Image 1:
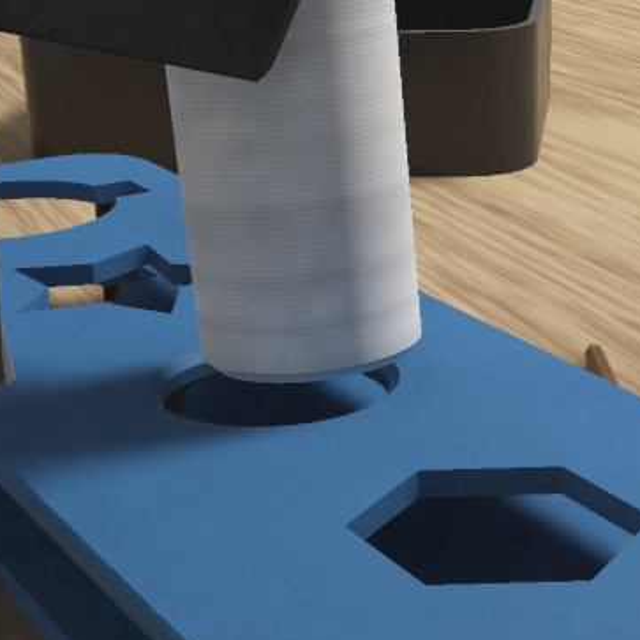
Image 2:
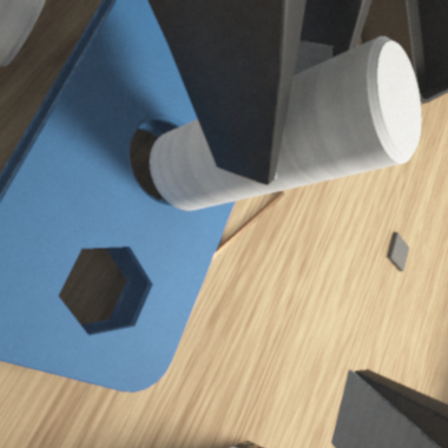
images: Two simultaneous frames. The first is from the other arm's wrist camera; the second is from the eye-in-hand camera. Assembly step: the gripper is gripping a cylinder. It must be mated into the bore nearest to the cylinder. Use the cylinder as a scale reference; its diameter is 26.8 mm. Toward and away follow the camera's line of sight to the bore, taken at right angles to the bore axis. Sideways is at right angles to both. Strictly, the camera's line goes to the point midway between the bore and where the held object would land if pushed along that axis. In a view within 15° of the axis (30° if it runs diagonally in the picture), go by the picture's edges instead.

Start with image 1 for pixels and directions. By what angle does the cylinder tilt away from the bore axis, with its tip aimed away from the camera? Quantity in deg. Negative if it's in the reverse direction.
-4

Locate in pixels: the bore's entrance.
(274, 379)

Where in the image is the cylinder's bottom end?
(312, 354)

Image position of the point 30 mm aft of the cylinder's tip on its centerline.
(286, 105)

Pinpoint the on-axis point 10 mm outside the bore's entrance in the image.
(269, 300)

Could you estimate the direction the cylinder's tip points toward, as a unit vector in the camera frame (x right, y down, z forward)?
[0.09, 0.94, 0.33]

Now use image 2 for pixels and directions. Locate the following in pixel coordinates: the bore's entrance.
(169, 160)

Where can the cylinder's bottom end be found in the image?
(181, 172)

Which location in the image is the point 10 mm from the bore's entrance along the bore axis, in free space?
(186, 156)

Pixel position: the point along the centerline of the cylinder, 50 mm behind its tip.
(295, 134)

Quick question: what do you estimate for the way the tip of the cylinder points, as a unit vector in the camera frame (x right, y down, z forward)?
[-0.76, 0.02, 0.65]

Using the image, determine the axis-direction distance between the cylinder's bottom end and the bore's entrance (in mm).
3 mm

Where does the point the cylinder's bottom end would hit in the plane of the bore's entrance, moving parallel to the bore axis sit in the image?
(176, 173)

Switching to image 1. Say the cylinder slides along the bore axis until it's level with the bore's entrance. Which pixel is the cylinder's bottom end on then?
(313, 377)

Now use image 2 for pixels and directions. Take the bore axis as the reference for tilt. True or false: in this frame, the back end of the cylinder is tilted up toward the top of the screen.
True
